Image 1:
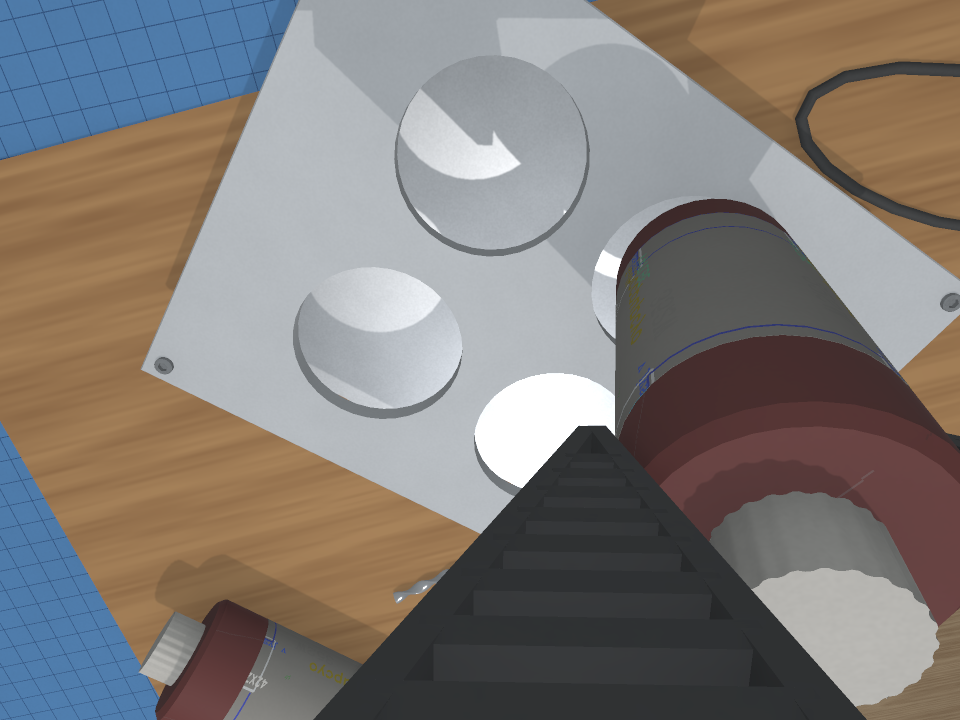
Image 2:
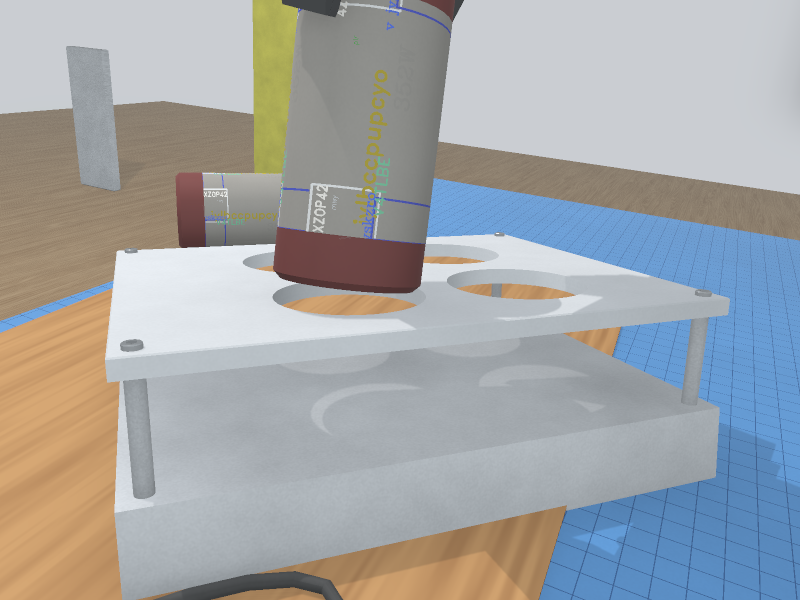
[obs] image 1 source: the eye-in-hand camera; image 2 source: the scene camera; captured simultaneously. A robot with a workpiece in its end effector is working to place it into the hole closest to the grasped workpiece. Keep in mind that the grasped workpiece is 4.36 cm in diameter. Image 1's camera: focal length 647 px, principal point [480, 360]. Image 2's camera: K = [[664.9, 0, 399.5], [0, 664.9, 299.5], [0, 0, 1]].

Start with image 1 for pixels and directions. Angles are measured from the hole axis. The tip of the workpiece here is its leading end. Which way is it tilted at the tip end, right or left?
right

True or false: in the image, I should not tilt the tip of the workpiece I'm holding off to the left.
False

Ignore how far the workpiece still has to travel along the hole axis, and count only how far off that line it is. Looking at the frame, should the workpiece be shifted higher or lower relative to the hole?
Lower

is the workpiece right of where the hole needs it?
yes

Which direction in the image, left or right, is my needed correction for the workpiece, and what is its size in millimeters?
Left, 4 mm
